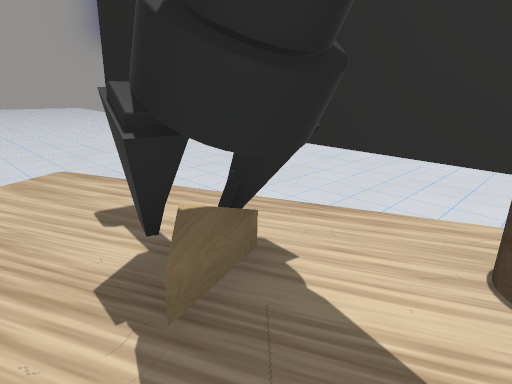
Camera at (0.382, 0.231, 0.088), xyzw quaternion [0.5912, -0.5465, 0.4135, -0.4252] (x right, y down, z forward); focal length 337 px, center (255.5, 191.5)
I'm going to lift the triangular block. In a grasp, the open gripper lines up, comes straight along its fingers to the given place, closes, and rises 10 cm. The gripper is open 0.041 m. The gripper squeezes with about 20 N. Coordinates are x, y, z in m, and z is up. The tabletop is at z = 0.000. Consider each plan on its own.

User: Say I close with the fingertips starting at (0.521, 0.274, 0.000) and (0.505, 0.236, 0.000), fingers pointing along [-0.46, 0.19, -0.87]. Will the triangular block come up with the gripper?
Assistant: No

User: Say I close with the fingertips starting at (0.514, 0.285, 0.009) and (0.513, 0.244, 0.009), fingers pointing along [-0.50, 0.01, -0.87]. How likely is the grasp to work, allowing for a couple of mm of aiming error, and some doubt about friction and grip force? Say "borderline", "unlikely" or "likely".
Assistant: likely
